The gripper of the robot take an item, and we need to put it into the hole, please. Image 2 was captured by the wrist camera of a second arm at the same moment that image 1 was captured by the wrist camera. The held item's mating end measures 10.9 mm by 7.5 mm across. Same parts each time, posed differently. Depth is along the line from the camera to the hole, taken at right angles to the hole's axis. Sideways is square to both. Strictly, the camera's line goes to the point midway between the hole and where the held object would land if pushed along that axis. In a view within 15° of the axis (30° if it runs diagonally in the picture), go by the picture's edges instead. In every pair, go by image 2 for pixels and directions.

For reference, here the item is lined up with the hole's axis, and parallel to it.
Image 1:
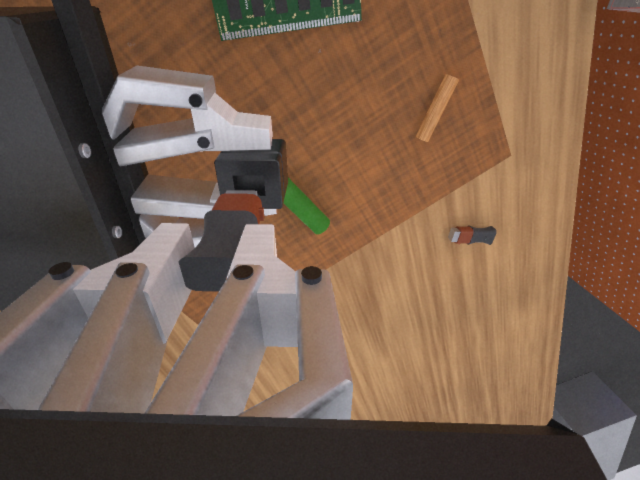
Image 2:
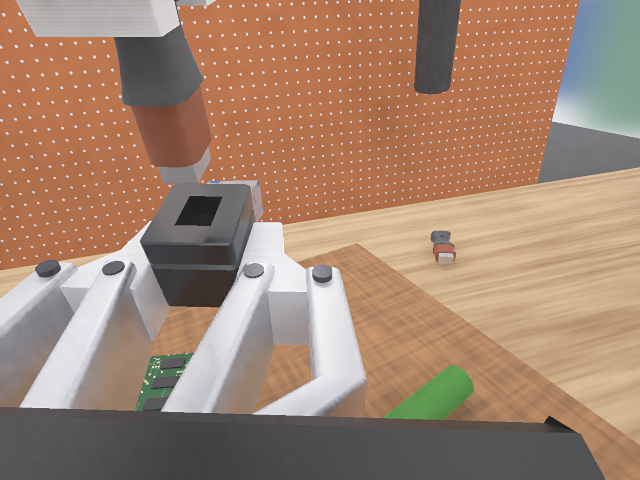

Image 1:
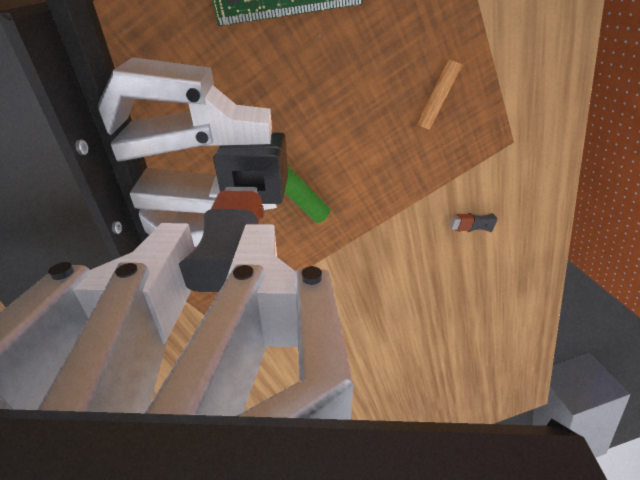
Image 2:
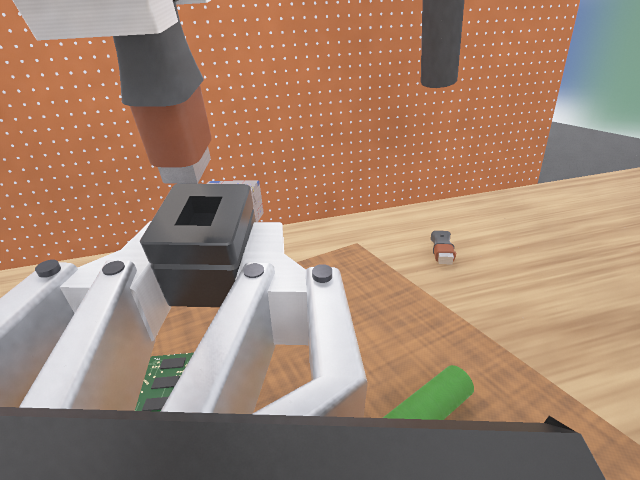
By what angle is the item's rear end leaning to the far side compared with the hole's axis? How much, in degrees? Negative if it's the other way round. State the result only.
0
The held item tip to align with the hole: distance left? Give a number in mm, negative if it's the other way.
0
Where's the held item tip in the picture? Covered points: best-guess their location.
(188, 171)

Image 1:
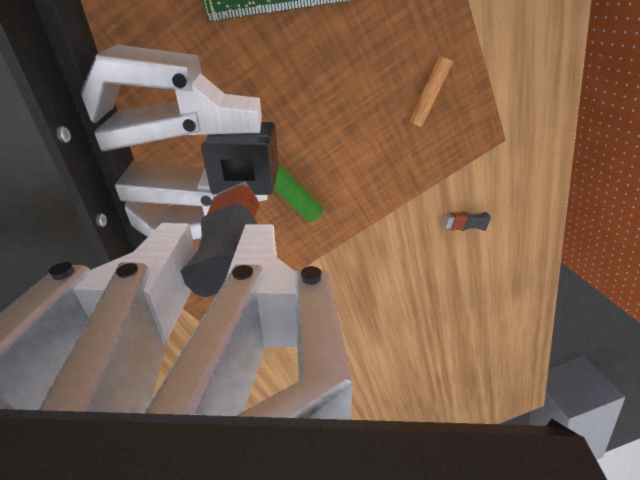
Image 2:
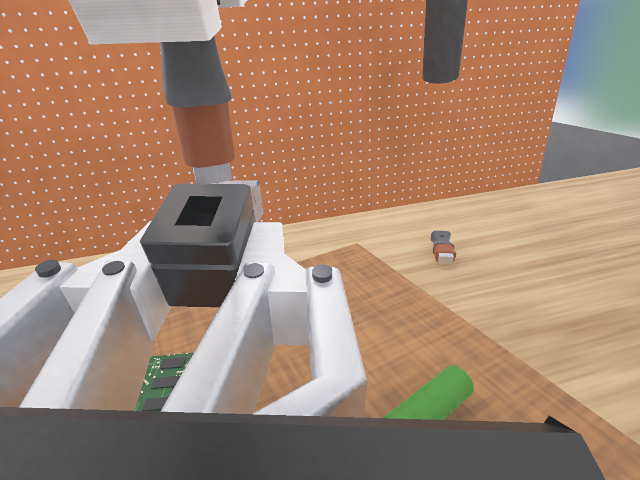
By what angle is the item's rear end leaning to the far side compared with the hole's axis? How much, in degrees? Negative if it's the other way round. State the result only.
1
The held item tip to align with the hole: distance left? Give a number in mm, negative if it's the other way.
5
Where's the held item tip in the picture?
(210, 172)

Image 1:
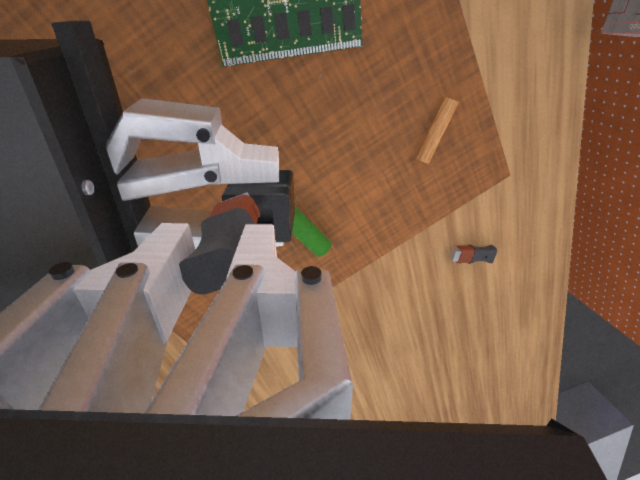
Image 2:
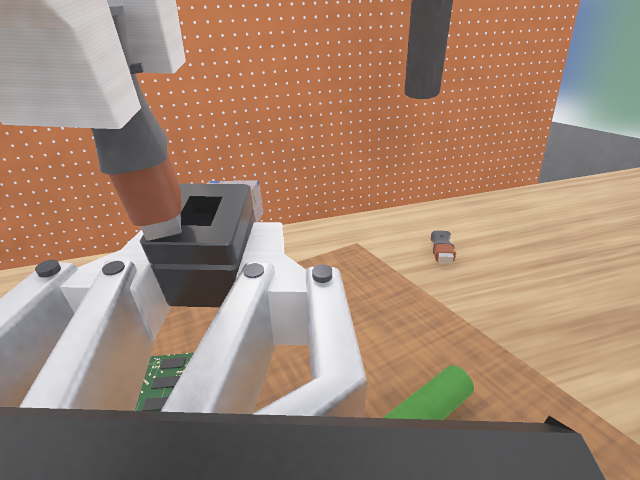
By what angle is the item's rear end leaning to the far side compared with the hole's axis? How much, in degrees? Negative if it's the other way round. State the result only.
3
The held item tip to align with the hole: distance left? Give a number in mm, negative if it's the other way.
-8
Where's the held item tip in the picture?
(164, 223)

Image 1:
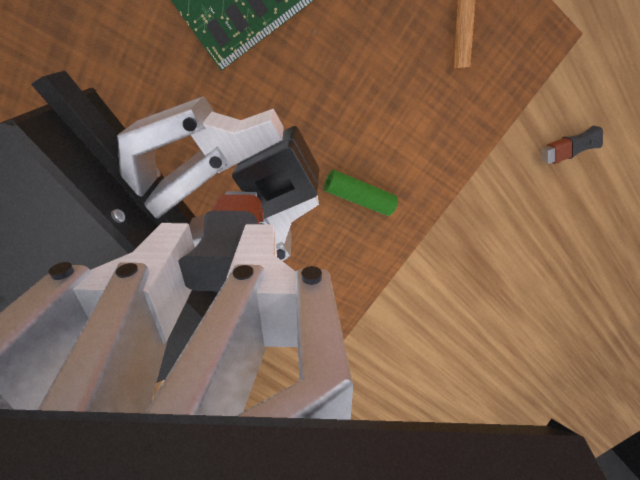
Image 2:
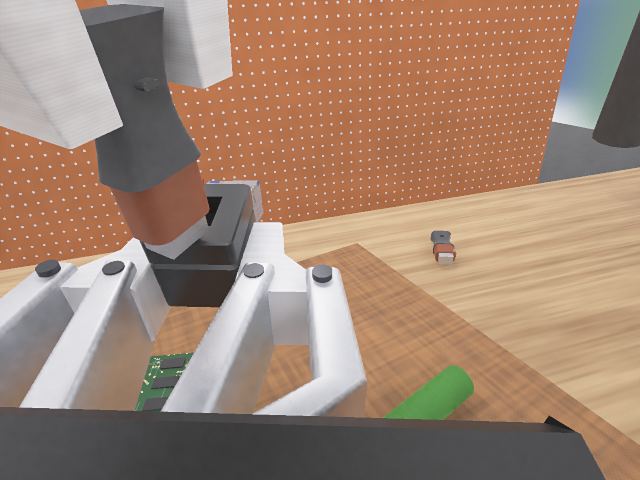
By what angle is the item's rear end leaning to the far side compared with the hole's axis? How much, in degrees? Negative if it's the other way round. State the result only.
1
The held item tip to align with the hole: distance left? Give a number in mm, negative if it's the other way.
-6
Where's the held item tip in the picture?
(179, 239)

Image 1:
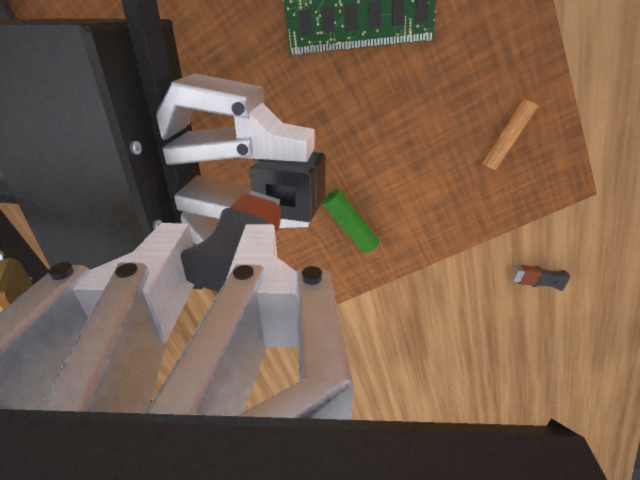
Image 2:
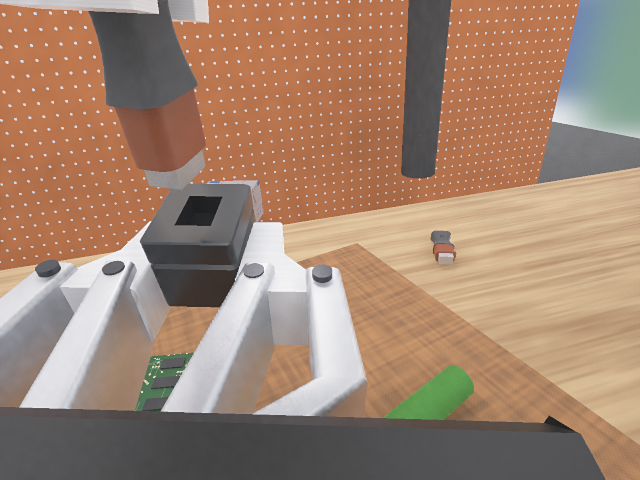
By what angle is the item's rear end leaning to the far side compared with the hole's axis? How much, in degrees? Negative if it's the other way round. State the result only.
2
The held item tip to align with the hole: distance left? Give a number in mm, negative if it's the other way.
-2
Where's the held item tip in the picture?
(179, 176)
